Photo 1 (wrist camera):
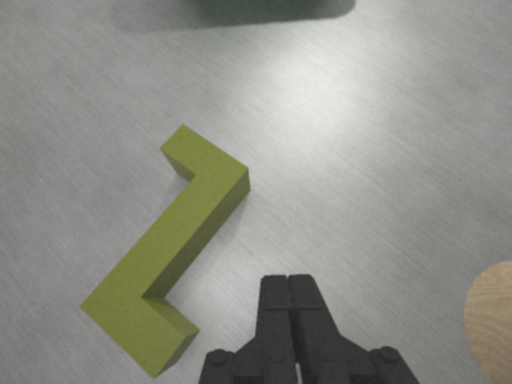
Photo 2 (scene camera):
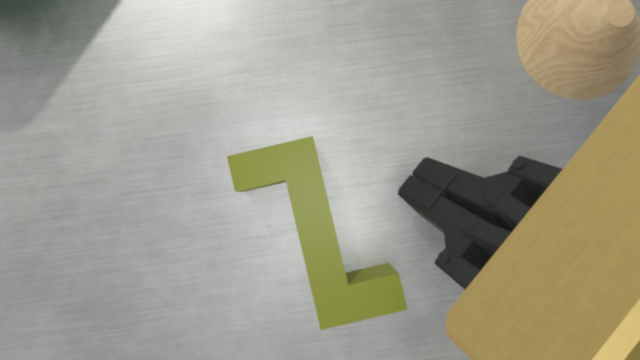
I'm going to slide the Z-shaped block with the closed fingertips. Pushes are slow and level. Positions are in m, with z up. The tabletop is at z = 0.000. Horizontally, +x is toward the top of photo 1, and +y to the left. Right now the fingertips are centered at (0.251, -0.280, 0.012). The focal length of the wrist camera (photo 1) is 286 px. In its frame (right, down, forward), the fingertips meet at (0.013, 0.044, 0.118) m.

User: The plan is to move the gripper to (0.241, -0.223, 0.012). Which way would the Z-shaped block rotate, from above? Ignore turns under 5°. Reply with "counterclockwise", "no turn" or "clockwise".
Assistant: clockwise
